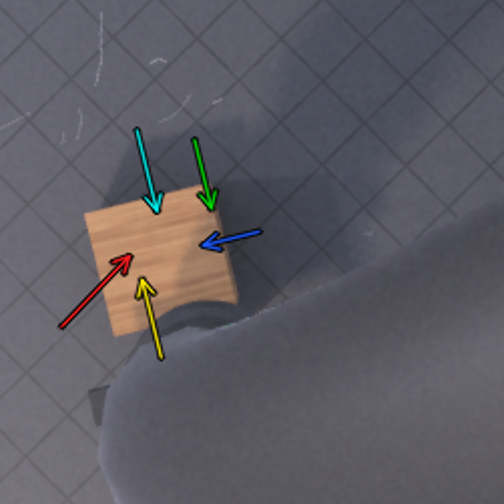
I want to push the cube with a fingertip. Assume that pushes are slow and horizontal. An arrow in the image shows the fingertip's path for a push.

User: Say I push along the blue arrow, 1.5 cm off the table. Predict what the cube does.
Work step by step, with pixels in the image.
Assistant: The push goes from (259, 231) to (203, 245).
In the image, it goes mostly left.
The center of mass is at (164, 255).
The push's line passes through the center of mass.
Pushing left, through the center of mass, slides it with almost no turn.
Answer: It slides along with almost no turn.
